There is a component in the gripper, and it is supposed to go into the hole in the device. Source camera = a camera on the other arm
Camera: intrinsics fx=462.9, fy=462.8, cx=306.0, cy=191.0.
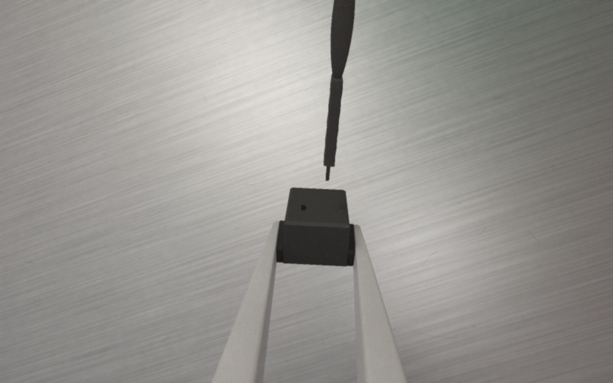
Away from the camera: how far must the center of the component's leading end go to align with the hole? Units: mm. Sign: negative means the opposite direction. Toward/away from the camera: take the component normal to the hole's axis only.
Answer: -1

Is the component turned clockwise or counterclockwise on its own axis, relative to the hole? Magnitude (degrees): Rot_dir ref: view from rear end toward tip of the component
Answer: Unclear from this view: probably between 5° clockwise and 30° counterclockwise. A closer look or another angle would help.

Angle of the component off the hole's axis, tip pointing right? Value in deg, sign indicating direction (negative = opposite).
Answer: -2

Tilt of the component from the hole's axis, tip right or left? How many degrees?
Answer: 2° left

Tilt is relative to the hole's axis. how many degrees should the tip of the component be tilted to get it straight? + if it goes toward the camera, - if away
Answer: +4°

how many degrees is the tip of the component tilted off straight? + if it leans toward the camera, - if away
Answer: -4°

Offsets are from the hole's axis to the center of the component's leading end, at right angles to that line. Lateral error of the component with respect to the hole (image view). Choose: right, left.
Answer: Right

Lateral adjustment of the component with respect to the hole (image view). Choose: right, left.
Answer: Left
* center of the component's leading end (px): (327, 178)
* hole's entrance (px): (303, 207)
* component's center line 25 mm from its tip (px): (334, 109)
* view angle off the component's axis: 65°
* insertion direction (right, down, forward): [-0.04, 0.92, 0.38]
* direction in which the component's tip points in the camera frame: [-0.07, 0.89, 0.45]
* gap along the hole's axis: 11 mm
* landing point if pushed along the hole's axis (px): (325, 207)
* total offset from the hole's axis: 8 mm
